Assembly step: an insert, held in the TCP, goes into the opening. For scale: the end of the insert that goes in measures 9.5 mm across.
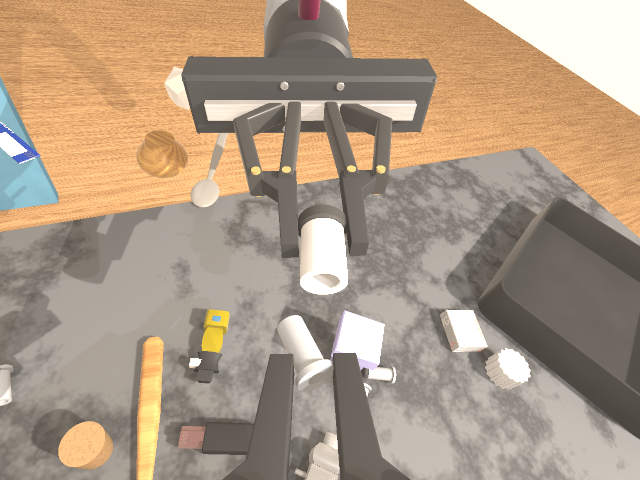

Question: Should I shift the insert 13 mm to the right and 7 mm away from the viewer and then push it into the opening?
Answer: No. Tilt the insert's rear end 25° to the left and 10° away from the viewer, pivoting on its leading end. Then make that move, and push it straight in.
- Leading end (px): (289, 324)
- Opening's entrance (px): (324, 282)
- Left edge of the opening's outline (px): (309, 282)
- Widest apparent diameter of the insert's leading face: 27 px
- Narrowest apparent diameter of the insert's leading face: 15 px
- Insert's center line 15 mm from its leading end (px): (307, 359)
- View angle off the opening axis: 58°
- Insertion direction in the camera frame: [-0.02, -0.78, 0.63]

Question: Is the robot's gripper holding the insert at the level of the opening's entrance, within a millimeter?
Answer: No
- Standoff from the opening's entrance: 22 mm
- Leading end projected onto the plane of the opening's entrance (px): (291, 272)
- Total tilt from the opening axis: 26°
